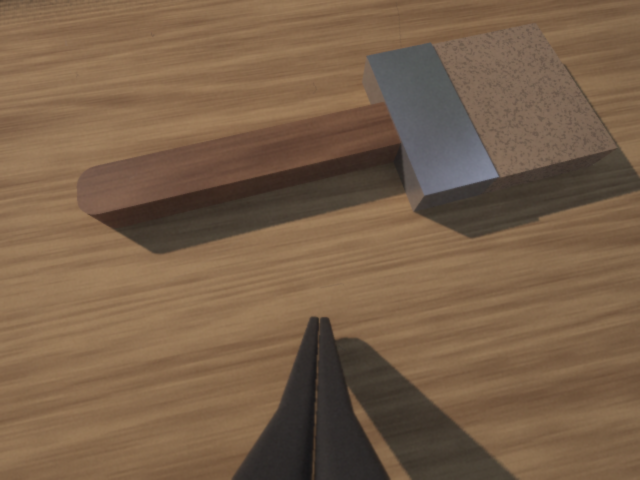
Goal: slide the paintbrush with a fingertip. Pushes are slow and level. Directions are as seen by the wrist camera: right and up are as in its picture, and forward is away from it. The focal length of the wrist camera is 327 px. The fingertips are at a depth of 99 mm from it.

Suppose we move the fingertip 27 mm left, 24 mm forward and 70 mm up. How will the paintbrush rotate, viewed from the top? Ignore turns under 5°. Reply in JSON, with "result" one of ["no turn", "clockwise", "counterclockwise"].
{"result": "clockwise"}
